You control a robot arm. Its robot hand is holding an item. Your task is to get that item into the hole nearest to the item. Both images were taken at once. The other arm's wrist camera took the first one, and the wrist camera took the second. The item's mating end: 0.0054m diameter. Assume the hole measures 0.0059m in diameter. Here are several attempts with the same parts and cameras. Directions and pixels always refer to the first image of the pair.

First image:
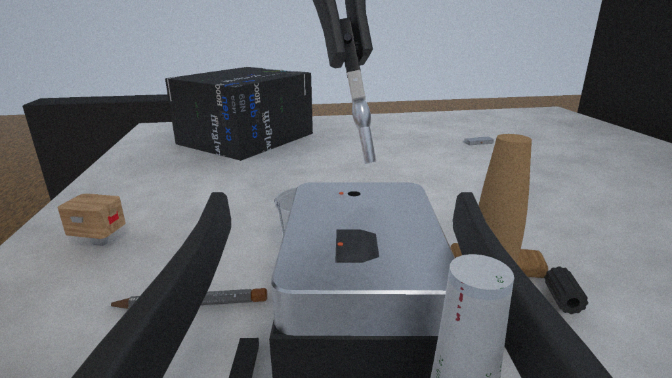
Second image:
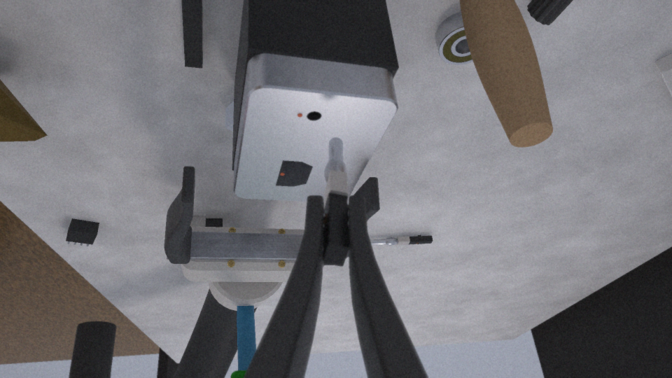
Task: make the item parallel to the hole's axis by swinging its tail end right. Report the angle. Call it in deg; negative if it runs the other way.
12

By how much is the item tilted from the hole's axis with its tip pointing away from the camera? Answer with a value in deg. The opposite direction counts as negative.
-25

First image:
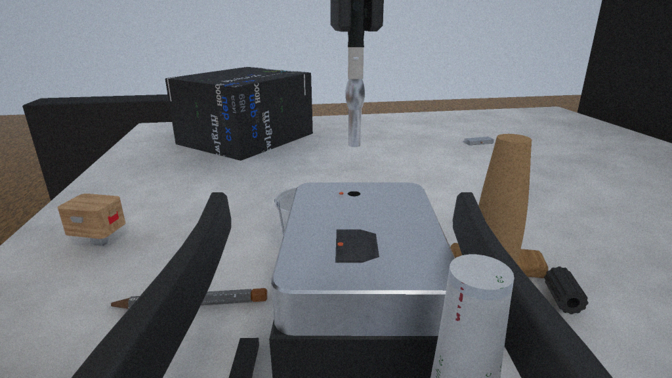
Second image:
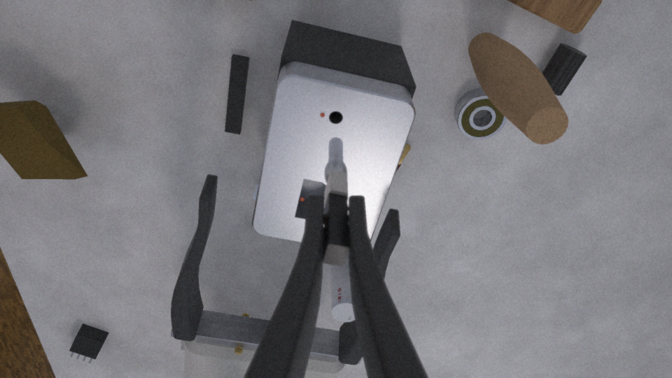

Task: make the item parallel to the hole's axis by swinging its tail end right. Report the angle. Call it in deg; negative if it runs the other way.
0

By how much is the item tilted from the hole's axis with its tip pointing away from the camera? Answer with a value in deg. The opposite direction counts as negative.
0

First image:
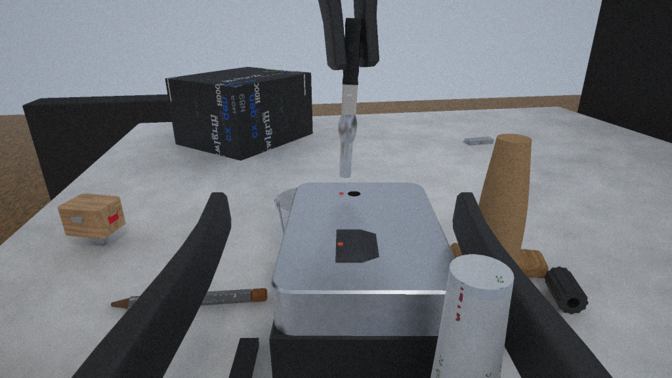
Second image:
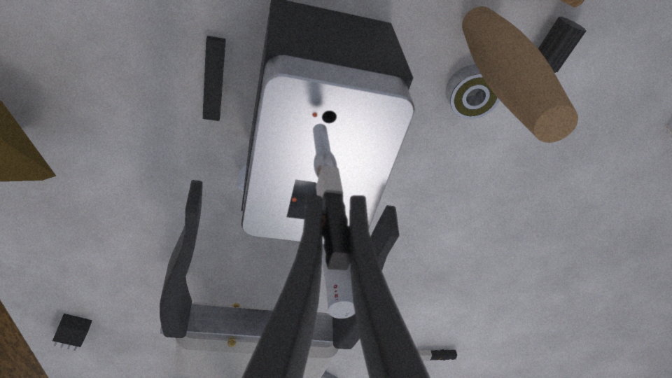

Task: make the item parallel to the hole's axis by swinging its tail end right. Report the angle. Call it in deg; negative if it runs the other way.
-3

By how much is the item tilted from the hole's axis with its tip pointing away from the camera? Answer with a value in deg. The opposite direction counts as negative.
1

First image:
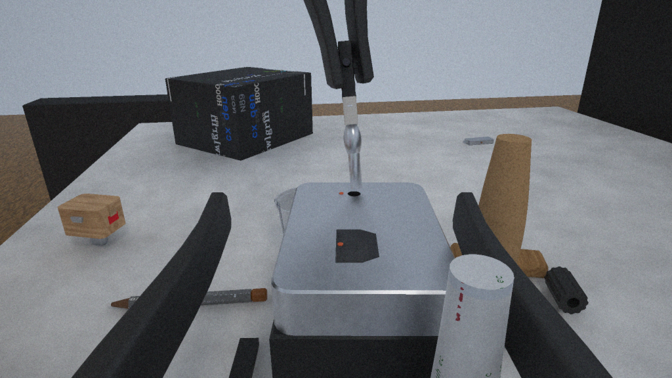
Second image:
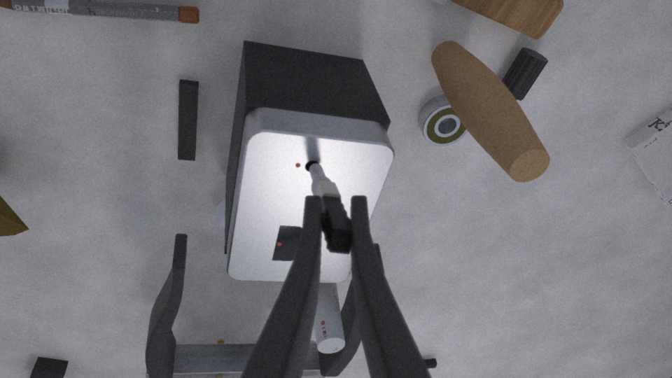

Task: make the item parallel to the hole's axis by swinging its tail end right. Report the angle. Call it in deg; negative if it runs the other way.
5

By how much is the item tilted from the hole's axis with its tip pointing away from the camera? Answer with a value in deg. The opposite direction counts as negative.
-20

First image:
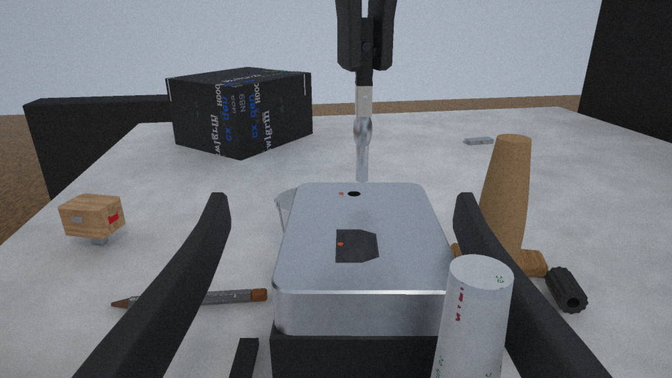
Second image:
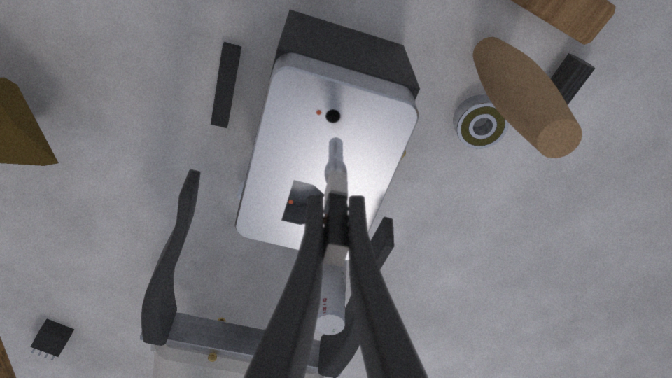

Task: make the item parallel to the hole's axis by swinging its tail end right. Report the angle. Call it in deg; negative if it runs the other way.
0

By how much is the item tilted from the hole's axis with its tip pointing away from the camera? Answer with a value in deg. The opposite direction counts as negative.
0

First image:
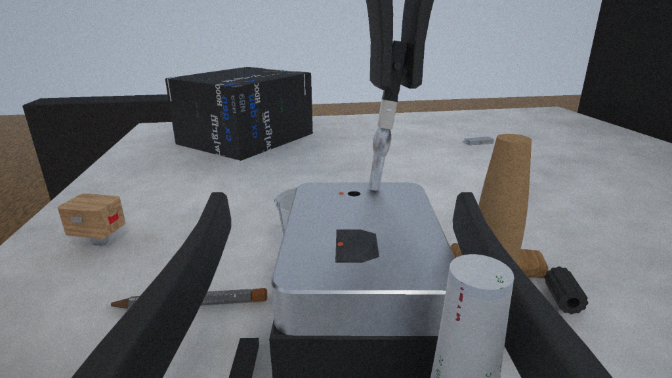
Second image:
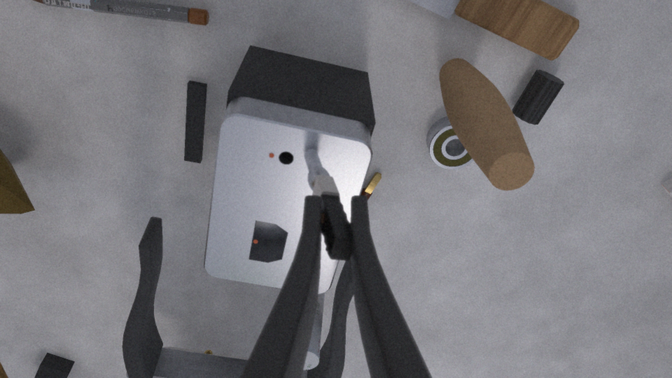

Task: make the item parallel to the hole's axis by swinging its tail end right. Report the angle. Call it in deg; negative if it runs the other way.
-8

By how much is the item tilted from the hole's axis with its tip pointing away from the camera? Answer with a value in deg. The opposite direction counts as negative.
-9
